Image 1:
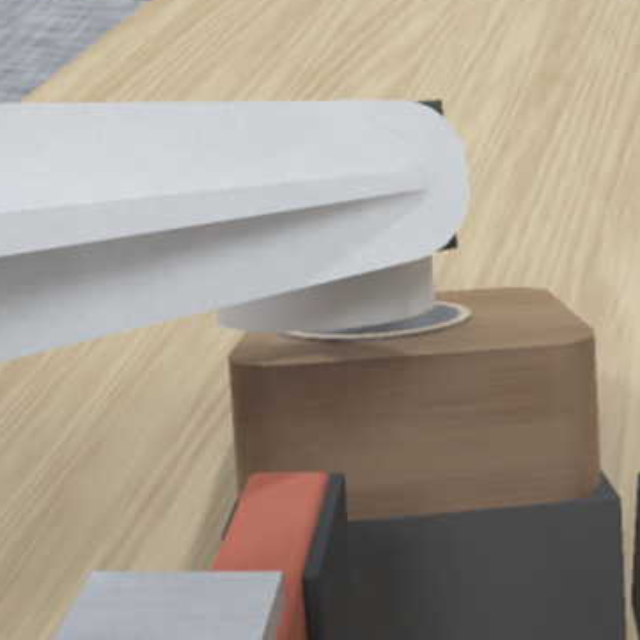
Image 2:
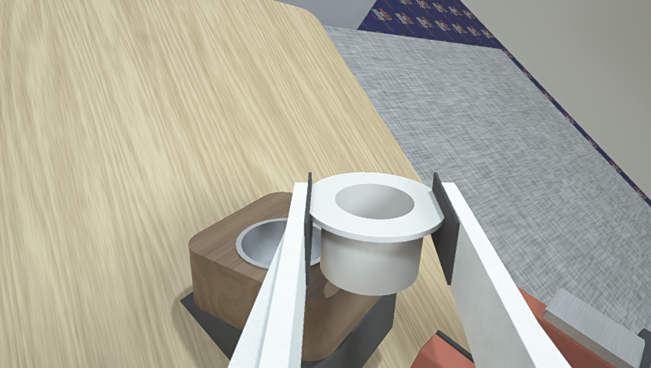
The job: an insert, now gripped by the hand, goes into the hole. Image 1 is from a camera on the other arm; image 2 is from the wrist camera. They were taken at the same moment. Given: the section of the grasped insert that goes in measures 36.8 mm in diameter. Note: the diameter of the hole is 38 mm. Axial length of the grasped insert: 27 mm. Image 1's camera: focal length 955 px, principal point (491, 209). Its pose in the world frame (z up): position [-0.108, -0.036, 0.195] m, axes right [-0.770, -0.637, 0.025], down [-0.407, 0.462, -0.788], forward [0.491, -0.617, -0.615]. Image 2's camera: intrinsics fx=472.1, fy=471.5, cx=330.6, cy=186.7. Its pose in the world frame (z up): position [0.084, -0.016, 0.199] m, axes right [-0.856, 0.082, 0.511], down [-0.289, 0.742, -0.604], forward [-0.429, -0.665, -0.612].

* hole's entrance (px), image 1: (374, 317)
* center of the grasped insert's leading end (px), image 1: (327, 310)
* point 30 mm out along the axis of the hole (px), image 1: (366, 180)
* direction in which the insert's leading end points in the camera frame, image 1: [0.05, 1.00, 0.07]
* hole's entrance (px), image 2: (285, 241)
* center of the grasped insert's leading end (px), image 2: (369, 264)
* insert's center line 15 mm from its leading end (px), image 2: (372, 230)
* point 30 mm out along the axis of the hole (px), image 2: (285, 179)
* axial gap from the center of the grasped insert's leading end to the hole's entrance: 9.6 mm
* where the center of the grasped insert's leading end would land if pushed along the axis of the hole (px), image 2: (367, 285)
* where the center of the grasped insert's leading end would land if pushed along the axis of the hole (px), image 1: (331, 365)

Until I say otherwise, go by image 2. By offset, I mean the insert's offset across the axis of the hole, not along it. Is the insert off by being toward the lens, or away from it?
Toward the lens, 29.3 mm.

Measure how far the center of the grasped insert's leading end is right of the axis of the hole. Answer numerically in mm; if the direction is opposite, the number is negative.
34.3

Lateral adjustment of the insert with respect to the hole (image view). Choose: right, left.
Left

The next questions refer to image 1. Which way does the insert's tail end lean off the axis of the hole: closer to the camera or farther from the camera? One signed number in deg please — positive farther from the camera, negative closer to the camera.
0

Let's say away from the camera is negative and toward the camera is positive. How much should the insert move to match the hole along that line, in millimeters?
-44.2 mm

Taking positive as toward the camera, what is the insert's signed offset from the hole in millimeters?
+44.2 mm
